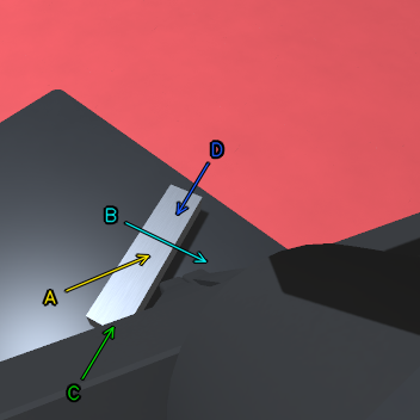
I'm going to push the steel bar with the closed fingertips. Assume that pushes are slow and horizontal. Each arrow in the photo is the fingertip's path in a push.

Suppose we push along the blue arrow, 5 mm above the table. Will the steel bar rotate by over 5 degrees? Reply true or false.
false
